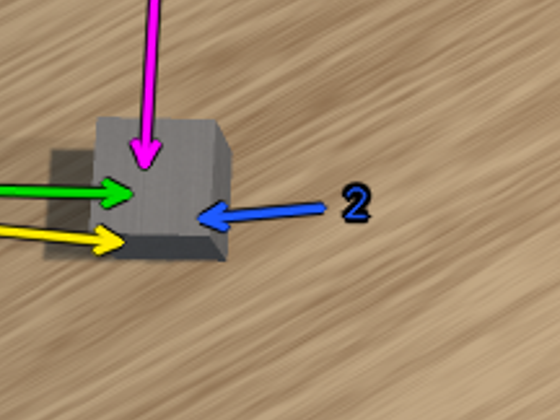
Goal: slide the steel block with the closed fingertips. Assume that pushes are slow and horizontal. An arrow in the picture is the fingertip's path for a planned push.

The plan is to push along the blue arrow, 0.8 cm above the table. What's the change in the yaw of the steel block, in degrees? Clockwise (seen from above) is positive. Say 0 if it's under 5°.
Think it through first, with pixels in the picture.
The push goes from [321, 208] to [203, 218].
In the picture, it goes mostly left.
The center of mass is at [163, 191].
The push's line passes below the center of mass.
Pushing left, below the center of mass, turns it clockwise.
Answer: 15
